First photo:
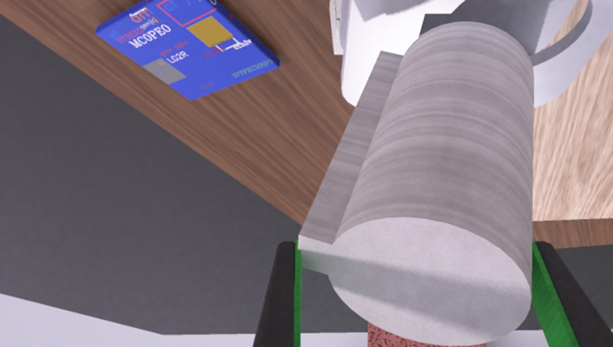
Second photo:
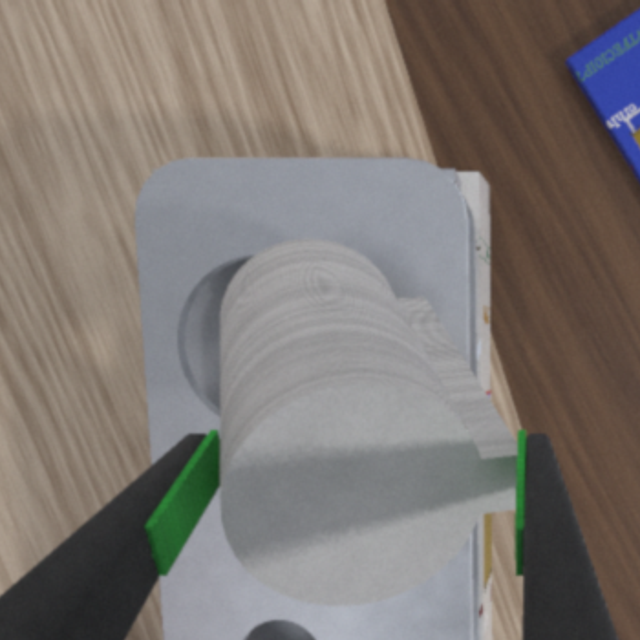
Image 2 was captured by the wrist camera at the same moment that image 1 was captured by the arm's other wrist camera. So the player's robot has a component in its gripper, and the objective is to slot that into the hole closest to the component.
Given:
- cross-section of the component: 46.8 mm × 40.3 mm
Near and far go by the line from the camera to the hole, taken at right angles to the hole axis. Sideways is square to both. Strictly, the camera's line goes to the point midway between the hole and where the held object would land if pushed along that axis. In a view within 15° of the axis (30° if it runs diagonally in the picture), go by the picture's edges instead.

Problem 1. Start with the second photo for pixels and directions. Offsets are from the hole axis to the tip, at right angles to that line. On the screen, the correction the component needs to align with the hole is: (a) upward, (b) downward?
(b) downward
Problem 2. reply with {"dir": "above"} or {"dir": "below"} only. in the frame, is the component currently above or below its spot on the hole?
{"dir": "above"}
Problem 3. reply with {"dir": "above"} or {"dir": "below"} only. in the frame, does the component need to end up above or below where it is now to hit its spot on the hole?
{"dir": "below"}
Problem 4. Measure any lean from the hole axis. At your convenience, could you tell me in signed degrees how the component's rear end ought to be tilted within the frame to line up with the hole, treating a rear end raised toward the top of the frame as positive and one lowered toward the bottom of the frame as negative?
+21°
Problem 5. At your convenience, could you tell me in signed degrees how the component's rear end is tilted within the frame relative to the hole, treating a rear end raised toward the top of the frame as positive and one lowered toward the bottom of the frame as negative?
-21°
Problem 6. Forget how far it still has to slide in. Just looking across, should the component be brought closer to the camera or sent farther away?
farther away
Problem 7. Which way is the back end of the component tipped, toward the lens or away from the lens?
Toward the lens
